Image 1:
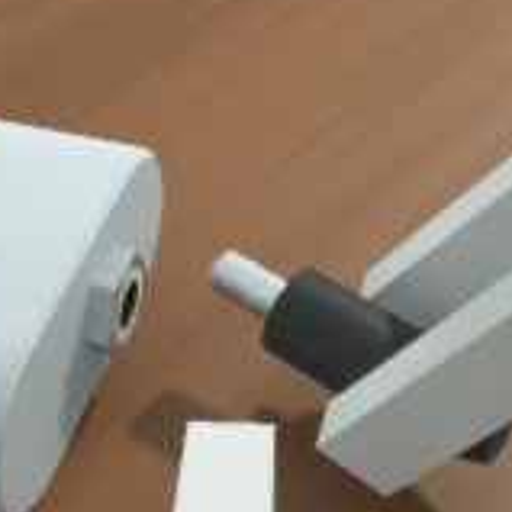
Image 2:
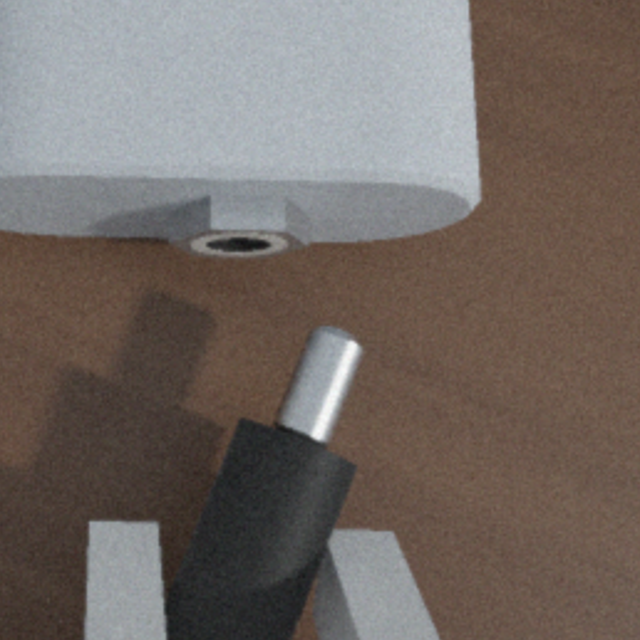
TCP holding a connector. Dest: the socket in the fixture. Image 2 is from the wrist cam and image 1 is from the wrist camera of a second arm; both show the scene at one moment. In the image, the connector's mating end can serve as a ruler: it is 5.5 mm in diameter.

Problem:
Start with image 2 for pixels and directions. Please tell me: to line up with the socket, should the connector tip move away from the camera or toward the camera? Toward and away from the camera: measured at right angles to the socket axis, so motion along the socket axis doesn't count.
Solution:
Toward
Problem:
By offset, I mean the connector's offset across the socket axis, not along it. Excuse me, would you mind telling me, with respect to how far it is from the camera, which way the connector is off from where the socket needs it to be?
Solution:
Too far from the camera
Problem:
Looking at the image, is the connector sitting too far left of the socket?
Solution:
No
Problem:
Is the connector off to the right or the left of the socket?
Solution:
It's off to the right.
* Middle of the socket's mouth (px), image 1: [128, 305]
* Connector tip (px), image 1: [218, 267]
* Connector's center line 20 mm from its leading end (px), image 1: [352, 346]
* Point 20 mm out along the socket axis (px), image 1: [291, 340]
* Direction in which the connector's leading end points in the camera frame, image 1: [-0.80, -0.40, 0.46]
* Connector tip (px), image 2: [340, 333]
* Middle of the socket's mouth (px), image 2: [238, 244]
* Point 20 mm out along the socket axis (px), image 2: [239, 457]
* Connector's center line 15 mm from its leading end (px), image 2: [281, 483]
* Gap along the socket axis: 8 mm
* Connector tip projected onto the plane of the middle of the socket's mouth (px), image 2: [337, 248]
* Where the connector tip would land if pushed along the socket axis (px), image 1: [155, 253]
